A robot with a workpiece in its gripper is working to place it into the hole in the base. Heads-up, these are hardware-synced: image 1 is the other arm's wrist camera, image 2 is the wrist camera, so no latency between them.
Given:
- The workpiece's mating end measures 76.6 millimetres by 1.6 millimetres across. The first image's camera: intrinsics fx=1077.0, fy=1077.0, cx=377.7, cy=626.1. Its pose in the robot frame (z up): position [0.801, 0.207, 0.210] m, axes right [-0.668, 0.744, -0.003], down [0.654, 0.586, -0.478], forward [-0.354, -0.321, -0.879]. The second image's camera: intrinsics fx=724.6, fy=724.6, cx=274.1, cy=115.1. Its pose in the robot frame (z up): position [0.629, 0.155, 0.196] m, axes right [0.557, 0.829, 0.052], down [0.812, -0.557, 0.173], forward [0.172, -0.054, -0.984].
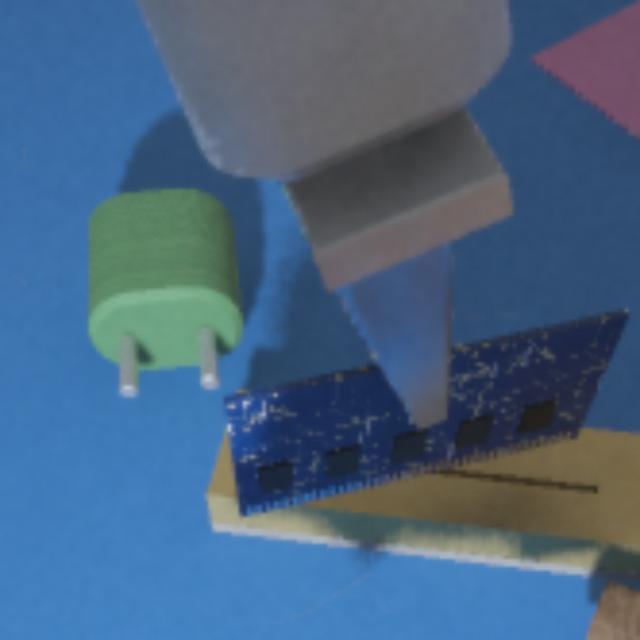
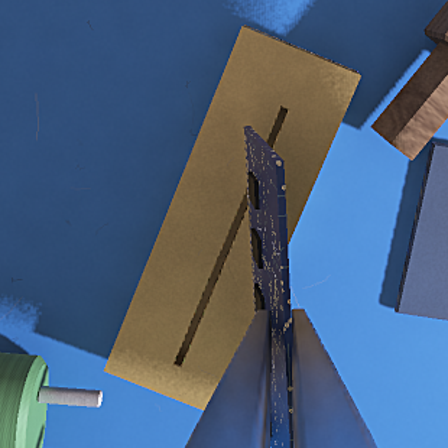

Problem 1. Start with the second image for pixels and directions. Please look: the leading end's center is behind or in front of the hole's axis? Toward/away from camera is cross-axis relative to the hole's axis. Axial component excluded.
Behind
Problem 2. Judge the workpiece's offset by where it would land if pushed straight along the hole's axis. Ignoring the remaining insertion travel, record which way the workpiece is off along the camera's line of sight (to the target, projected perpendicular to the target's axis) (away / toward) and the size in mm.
Away, 4.5 mm
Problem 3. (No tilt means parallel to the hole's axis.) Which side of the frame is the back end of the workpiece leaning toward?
Right
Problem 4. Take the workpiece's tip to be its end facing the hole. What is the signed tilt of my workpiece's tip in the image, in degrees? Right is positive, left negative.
-12°
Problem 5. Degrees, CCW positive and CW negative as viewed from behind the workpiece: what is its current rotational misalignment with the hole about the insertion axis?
25°
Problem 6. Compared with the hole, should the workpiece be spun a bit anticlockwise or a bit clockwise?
clockwise
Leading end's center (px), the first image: x=411, y=474
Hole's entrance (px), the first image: x=427, y=469
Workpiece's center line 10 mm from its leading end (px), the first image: x=416, y=450
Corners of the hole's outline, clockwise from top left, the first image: x=268, y=447, x=591, y=484, x=591, y=491, x=266, y=453
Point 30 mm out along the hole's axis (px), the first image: x=434, y=371
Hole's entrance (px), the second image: x=229, y=240
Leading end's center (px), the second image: x=255, y=272
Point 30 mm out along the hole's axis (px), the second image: x=218, y=282
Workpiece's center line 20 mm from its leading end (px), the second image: x=268, y=303
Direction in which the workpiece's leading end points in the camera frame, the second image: [-0.18, -0.14, 0.97]
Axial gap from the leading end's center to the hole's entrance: 7.7 mm
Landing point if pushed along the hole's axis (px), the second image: x=256, y=262
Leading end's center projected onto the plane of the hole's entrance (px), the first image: x=410, y=497
